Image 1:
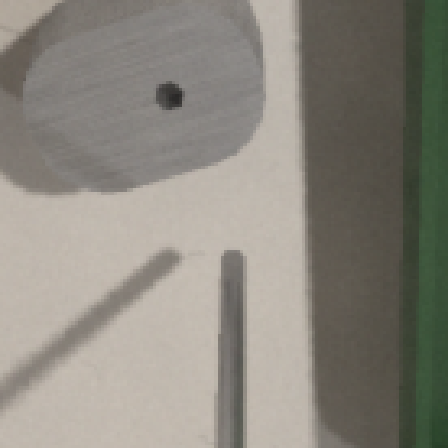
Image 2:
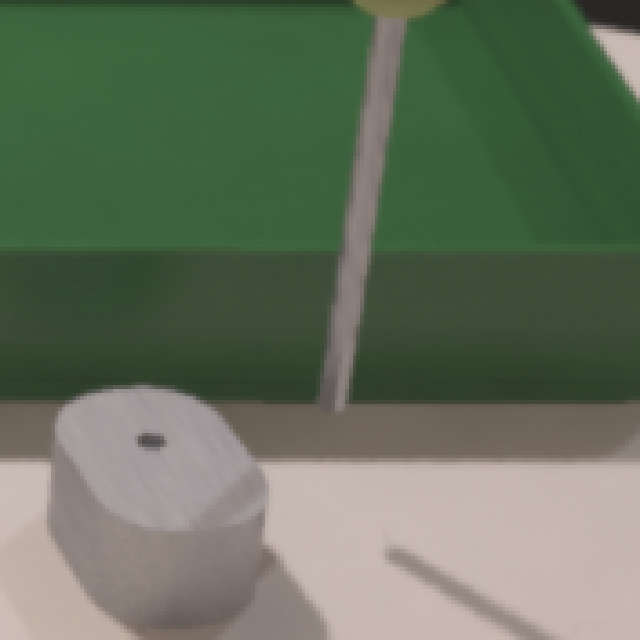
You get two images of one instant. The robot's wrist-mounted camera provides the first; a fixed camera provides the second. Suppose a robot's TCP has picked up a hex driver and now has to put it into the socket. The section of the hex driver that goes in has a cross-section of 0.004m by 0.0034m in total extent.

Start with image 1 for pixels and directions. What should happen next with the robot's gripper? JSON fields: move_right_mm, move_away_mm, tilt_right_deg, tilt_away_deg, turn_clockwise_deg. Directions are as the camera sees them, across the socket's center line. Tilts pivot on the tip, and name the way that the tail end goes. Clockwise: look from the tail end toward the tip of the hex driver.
{"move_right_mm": -10.3, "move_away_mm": -25.3, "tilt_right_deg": 1, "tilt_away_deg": 1, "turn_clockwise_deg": -18}
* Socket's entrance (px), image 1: (169, 96)
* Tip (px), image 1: (233, 258)
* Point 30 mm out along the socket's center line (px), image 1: (162, 197)
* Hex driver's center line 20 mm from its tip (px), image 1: (231, 327)
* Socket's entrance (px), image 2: (151, 441)
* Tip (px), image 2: (331, 406)
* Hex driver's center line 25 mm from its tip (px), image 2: (355, 249)
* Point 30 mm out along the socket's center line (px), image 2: (173, 249)
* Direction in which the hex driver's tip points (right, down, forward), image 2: [-0.01, 0.81, 0.58]
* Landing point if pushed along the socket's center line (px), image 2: (330, 413)
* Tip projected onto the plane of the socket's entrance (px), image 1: (232, 254)
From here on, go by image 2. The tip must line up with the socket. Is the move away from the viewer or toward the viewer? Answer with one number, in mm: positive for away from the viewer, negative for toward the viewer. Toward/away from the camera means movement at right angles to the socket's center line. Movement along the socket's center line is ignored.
-13.4
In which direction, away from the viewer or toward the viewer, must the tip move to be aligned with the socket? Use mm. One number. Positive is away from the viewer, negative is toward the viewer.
-13.4
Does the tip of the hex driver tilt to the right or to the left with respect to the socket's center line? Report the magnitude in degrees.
1° right
